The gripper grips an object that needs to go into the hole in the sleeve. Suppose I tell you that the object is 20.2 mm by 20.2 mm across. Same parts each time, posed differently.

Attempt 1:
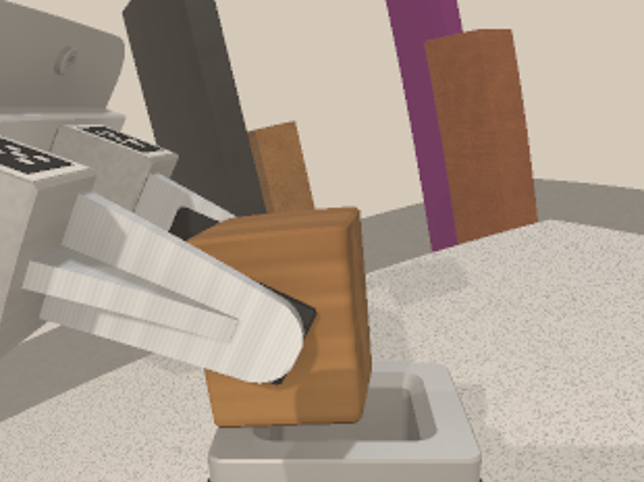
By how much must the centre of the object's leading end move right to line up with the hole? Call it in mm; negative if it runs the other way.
7
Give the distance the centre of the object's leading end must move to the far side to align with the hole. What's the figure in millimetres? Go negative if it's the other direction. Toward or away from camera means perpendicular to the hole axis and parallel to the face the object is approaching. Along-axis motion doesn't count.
0
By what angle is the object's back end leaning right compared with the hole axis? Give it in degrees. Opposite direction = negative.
-5
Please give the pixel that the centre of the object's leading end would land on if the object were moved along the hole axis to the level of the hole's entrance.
[298, 403]

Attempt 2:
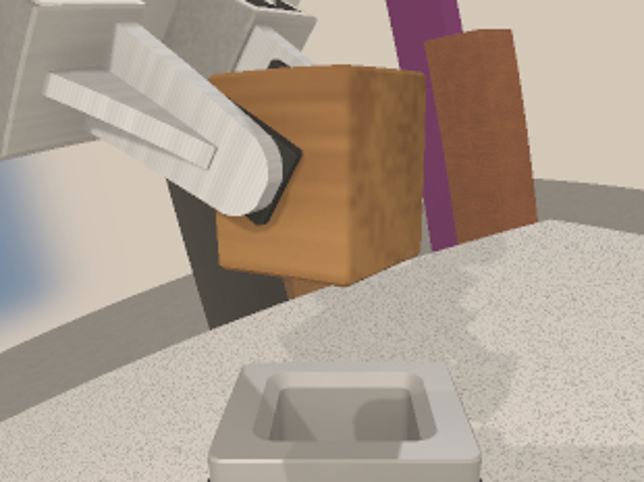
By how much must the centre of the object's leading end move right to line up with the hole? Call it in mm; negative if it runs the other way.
3
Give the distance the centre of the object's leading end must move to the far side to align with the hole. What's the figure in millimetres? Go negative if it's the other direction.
0
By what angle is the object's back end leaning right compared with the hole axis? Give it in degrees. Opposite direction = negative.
0
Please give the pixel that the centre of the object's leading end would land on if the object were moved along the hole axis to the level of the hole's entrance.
[324, 401]

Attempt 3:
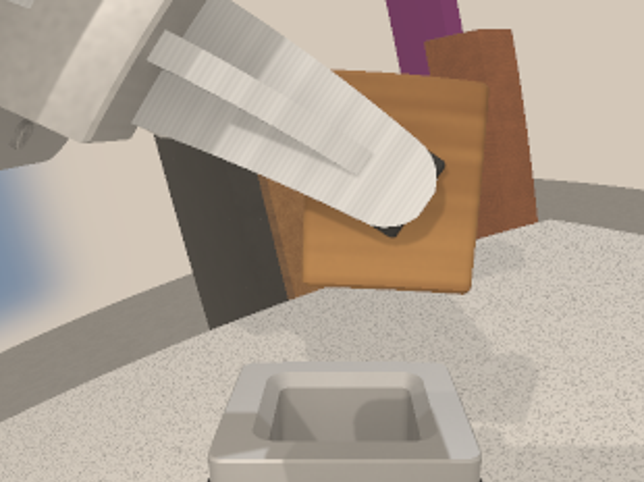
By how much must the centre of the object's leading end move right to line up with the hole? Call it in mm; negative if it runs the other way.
-5
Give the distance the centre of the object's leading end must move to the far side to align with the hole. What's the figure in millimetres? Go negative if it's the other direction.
2
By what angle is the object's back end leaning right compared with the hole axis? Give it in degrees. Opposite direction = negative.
3
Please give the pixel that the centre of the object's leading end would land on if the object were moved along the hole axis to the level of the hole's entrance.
[377, 407]

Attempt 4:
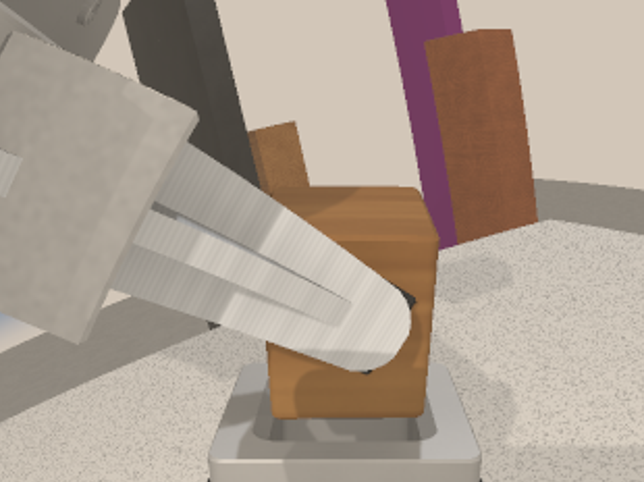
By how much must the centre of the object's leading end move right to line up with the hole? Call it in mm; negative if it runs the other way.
0
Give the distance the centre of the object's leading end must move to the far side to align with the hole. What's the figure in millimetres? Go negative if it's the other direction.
0
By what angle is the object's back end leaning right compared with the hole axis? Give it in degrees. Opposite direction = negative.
0
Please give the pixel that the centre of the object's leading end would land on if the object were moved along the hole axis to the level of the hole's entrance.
[346, 402]

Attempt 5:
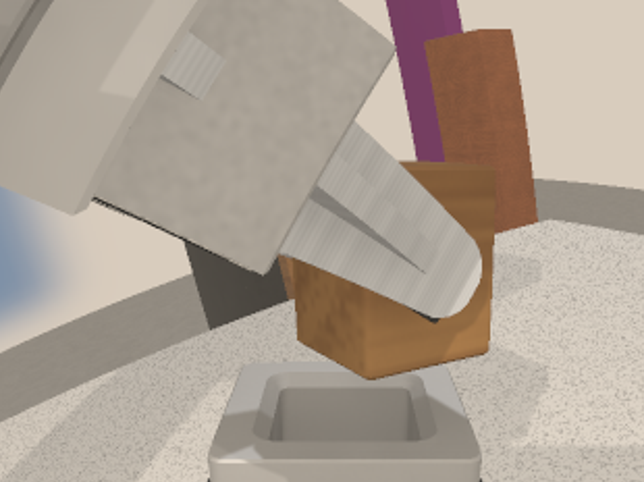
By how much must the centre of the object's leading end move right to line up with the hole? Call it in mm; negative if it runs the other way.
-6
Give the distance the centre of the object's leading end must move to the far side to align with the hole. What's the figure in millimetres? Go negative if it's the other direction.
0
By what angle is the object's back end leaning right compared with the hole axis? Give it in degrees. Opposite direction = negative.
-2
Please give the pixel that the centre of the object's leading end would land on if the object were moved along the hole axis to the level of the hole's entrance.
[389, 403]

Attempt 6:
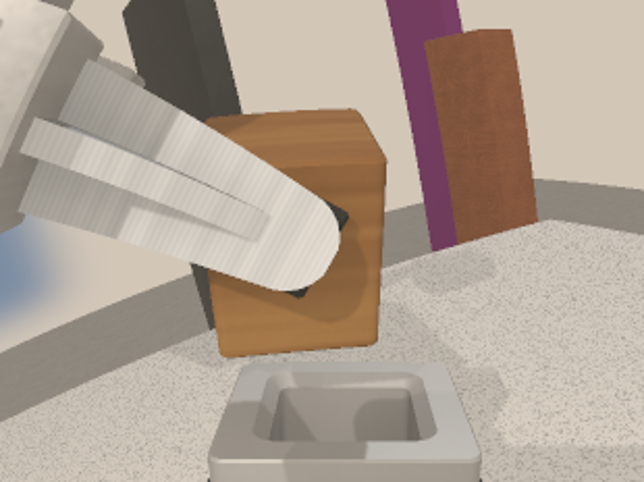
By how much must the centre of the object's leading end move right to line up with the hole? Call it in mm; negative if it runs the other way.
7
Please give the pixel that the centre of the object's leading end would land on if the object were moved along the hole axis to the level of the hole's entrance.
[296, 402]

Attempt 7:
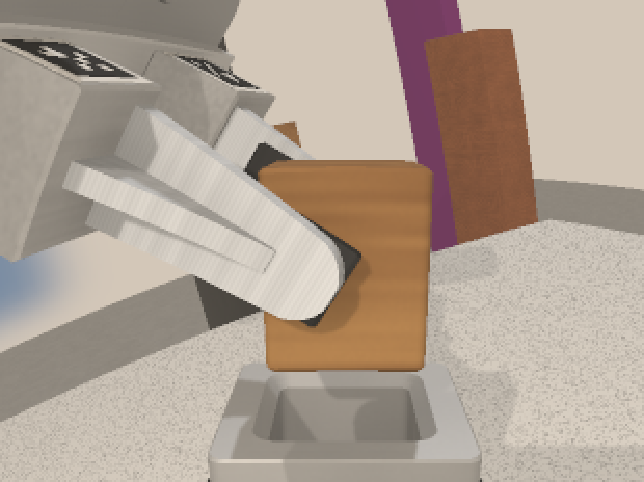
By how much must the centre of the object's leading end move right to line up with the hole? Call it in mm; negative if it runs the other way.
0
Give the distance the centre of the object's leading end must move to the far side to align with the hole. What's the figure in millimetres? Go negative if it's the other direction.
0
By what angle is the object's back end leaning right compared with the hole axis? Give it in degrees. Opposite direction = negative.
0
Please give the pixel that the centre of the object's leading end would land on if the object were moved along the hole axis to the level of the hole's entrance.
[345, 402]
